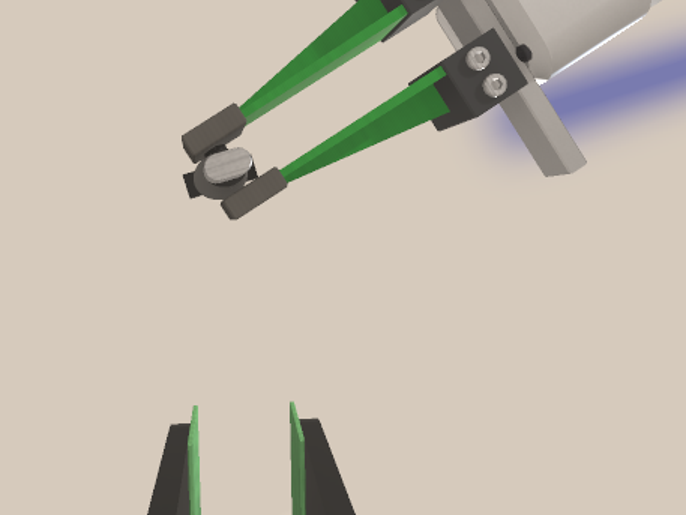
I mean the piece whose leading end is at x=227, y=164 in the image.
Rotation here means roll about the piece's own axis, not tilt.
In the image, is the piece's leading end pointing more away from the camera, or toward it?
Toward

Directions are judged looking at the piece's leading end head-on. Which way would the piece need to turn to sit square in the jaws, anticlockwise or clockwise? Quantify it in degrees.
Anticlockwise, 16 deg

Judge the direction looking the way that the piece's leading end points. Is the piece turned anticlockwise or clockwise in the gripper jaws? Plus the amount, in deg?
Anticlockwise, 16 deg
